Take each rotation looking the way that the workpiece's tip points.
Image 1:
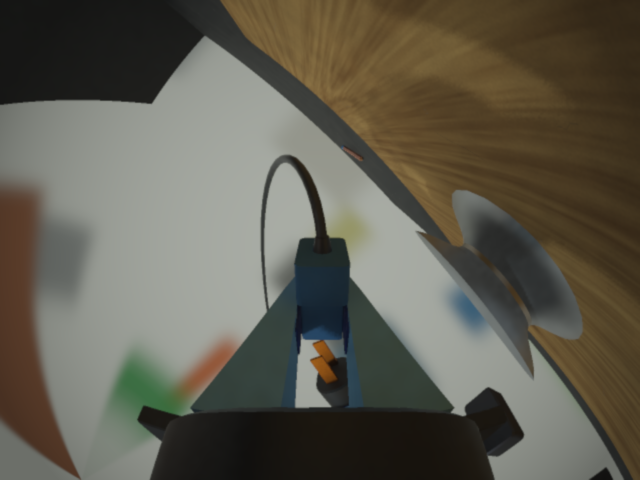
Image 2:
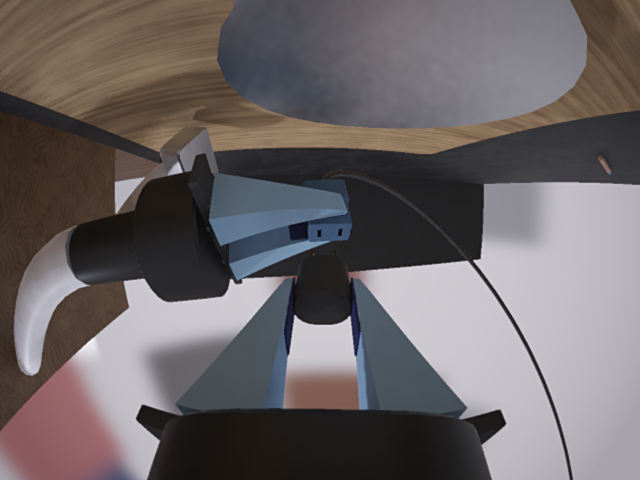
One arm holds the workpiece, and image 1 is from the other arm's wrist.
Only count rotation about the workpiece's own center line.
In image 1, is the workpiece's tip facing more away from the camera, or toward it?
toward
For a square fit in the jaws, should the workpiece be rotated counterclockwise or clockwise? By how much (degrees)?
0 deg
